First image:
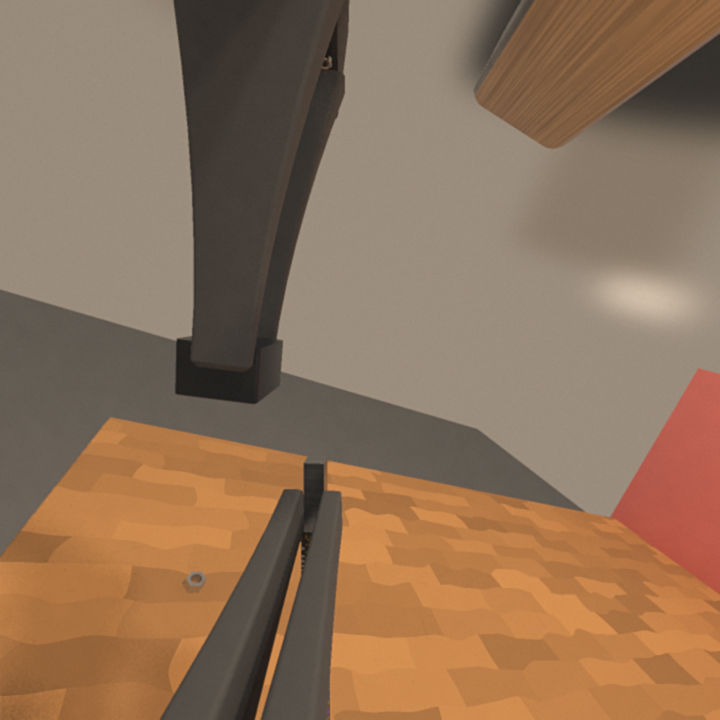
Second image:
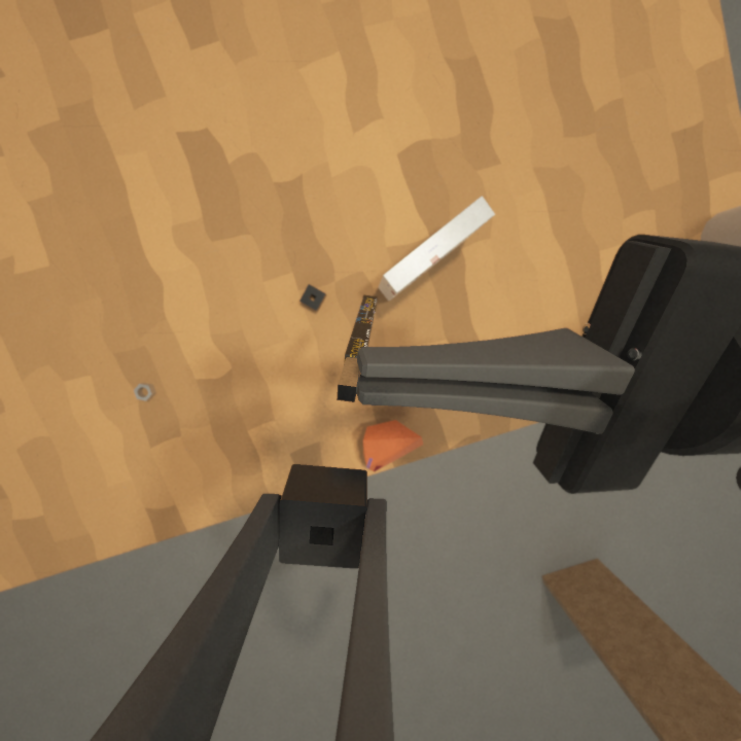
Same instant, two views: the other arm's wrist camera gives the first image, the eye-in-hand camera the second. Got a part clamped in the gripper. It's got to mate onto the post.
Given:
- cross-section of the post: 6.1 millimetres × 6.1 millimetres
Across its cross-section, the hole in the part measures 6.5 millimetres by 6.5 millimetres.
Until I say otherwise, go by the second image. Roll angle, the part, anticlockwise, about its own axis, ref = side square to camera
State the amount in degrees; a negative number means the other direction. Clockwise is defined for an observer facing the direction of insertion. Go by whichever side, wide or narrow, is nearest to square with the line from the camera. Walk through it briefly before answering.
Across its leading end, its midline runs from (290, 493) to (364, 499)
Square to the camera, that would run from (290, 491) to (363, 501)
So it's rolled about 3° anticlockwise
So: 3
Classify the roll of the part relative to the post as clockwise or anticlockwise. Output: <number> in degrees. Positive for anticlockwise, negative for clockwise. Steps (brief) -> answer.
Across its leading end, its midline runs from (290, 493) to (364, 499)
Matched to the post, that would run from (290, 493) to (364, 499)
So it's rolled about 0°
So: 0
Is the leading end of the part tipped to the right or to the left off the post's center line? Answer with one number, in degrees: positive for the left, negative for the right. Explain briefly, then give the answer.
Leading end at (327, 496)
10 mm back along its center line: (323, 520)
If it were straight, that would be at (321, 522)
The difference has a component of 1.8 px to the right
At about 3.43 px/mm, that's 1.8 / 3.43 = 0.5 mm
Its rear end leans asin(0.5 / 10) = 3° that way, so its leading end points to the left
So: 3
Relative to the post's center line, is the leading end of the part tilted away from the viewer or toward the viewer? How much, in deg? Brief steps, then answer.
Leading end at (327, 496)
10 mm back along its center line: (323, 520)
If it were straight, that would be at (321, 522)
The difference has a component of 2.6 px toward the viewer
At about 2.33 px/mm, that's 2.6 / 2.33 = 1.1 mm
Its rear end leans asin(1.1 / 10) = 6° that way, so its leading end points away from the viewer
So: away, 6 degrees
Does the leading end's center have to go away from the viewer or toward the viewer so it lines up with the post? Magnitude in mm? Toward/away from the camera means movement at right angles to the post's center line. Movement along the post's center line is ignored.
toward, 26.0 mm
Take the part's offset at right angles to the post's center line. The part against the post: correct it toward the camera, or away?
toward the camera
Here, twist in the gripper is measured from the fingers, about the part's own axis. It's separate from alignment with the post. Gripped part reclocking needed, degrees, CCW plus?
+6°
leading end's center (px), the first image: (232, 389)
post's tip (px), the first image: (315, 459)
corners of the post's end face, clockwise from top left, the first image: (307, 455), (327, 456), (324, 463), (303, 463)
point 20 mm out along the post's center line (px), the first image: (315, 394)
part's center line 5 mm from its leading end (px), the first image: (233, 373)
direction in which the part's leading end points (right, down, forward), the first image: [-0.11, 0.98, 0.16]
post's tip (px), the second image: (346, 393)
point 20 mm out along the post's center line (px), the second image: (337, 430)
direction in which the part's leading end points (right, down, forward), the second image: [0.00, -0.38, 0.93]
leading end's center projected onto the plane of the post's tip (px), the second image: (337, 453)
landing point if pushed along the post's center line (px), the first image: (233, 455)
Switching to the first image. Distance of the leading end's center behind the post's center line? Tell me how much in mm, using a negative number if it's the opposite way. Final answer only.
9.1
